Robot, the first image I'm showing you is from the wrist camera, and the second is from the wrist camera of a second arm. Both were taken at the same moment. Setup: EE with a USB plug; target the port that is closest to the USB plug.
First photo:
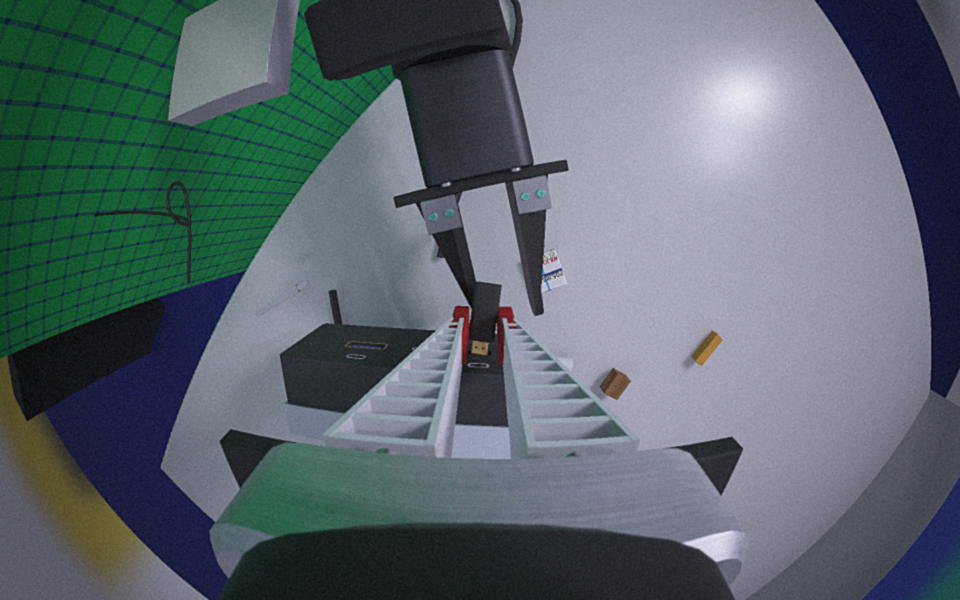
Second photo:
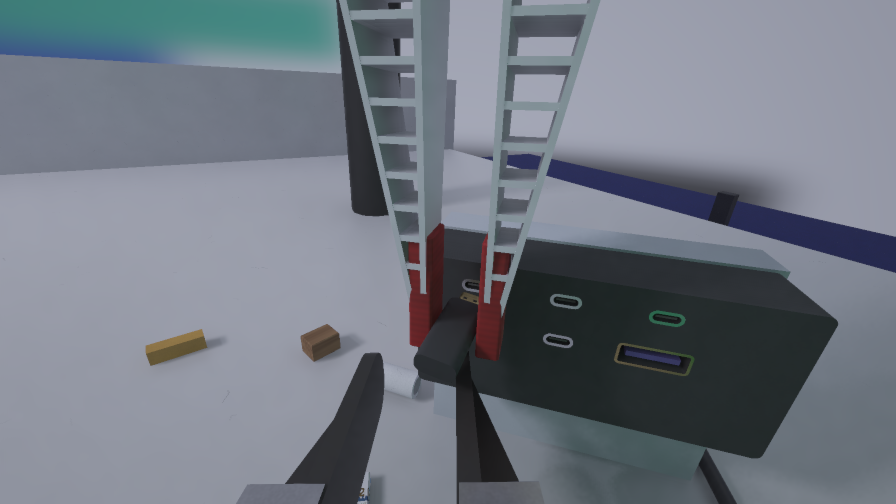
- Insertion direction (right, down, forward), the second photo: [0.27, -0.39, 0.88]
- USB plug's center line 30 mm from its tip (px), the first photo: (487, 294)
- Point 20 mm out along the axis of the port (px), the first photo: (480, 327)
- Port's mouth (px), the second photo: (476, 286)

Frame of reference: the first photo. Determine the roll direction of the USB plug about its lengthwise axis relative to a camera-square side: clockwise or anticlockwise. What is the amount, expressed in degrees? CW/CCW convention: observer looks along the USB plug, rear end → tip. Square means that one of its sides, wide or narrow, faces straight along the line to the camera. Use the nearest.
Unclear from this view: probably between 28° clockwise and 1° anticlockwise. I'd look again from closer, or from another side.
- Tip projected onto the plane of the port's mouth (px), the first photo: (478, 364)
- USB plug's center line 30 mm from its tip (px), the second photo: (441, 354)
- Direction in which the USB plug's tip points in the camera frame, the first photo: [-0.13, 0.98, 0.13]
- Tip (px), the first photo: (479, 353)
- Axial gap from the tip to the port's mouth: 6 mm
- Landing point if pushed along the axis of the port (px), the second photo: (475, 289)
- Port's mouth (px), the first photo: (478, 365)

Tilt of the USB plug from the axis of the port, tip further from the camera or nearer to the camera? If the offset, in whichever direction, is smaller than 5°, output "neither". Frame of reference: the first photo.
Nearer

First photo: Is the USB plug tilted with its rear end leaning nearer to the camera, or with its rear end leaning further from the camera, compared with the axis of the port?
Further

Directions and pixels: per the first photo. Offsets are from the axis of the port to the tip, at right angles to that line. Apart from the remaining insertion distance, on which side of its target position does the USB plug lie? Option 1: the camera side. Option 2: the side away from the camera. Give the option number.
2

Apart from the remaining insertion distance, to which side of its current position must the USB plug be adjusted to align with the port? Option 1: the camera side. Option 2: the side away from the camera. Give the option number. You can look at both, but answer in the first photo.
1

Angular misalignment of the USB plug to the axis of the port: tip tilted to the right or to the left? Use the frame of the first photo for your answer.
Left

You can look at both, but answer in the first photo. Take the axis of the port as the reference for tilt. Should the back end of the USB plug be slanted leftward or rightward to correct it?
It should be slanted leftward.

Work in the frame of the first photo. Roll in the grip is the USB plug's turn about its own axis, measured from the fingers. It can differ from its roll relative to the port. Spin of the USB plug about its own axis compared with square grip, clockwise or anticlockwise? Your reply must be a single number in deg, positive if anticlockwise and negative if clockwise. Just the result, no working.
-7
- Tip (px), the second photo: (472, 296)
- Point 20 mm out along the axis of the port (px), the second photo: (463, 314)
